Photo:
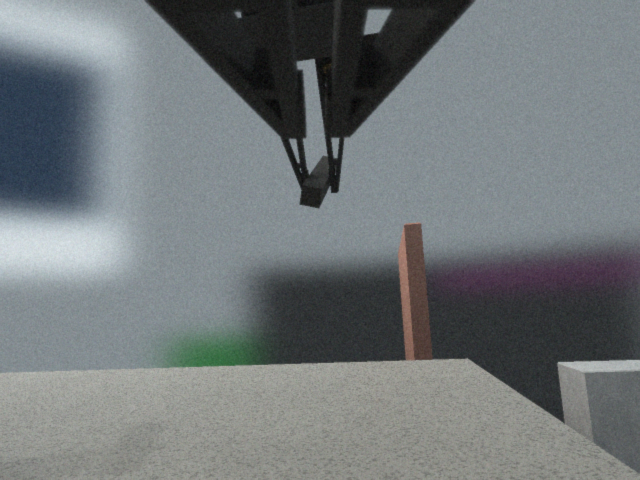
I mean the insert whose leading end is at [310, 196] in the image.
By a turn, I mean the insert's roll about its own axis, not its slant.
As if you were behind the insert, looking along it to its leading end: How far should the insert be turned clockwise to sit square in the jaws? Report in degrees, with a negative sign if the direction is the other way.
17
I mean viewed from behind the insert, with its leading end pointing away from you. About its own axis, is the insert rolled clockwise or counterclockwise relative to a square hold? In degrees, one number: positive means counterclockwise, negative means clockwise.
17
